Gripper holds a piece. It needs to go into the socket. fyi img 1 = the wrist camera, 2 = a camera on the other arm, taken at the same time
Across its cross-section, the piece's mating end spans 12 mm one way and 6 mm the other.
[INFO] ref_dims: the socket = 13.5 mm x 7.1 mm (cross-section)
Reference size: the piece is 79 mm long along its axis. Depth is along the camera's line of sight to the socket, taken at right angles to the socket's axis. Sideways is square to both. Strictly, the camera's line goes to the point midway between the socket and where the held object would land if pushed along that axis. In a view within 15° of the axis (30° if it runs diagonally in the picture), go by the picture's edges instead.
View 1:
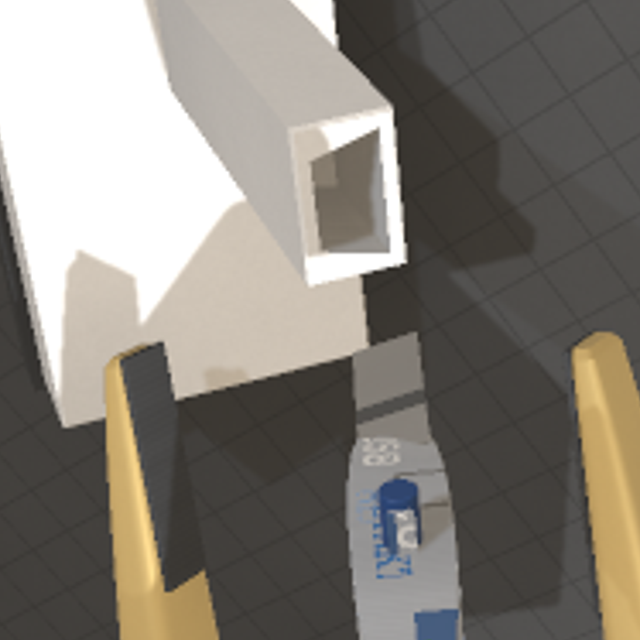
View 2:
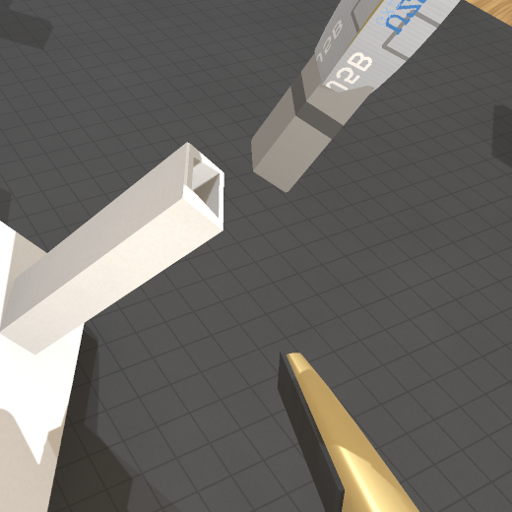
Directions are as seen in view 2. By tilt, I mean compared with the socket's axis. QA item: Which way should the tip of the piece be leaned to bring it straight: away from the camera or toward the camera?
The tip should be leaned 6° toward the camera.

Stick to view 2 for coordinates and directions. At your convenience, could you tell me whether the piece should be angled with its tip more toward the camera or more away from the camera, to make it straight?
Toward

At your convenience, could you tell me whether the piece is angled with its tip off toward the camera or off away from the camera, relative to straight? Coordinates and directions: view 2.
Away

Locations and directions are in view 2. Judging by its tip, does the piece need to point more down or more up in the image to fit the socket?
up

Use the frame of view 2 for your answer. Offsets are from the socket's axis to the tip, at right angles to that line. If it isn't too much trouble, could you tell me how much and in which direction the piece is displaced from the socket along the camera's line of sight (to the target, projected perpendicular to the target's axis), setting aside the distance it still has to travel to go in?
11.6 mm toward the camera

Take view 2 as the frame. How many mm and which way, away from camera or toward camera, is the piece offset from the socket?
11.6 mm toward the camera.

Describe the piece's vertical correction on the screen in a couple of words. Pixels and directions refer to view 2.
Move it up

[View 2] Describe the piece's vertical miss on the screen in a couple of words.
Too far down

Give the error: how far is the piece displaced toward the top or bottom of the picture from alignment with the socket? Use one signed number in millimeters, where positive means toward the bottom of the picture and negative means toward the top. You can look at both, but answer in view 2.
+3.3 mm
